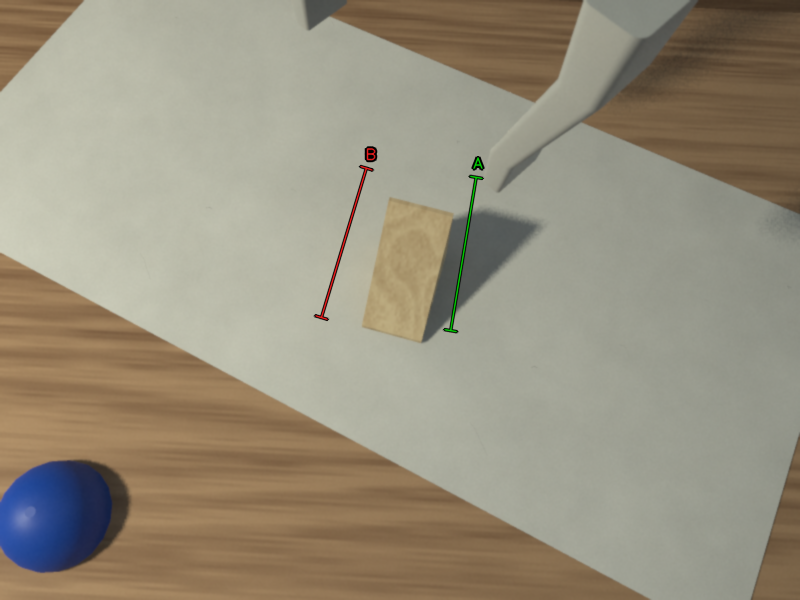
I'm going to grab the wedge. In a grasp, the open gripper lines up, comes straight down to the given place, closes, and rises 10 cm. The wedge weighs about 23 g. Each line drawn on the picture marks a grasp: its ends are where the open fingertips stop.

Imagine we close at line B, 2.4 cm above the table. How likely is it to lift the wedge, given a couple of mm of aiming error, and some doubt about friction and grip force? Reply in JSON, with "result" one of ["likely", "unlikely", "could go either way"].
{"result": "unlikely"}
